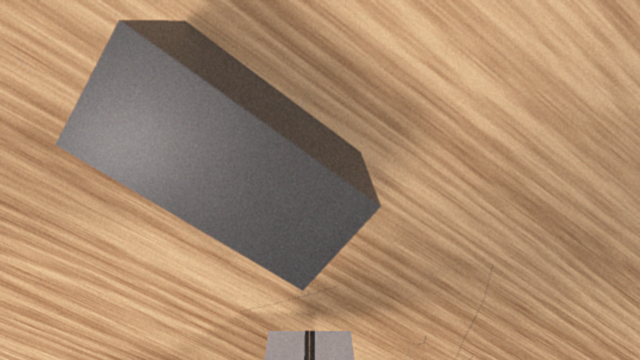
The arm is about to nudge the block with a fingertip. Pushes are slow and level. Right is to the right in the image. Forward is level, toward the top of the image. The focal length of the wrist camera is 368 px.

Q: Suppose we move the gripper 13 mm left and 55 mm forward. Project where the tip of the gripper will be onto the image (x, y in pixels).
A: (252, 170)

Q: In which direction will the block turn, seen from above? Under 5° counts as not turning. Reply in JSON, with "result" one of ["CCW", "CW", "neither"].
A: {"result": "CCW"}

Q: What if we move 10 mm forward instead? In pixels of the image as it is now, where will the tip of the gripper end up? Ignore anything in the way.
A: (309, 319)
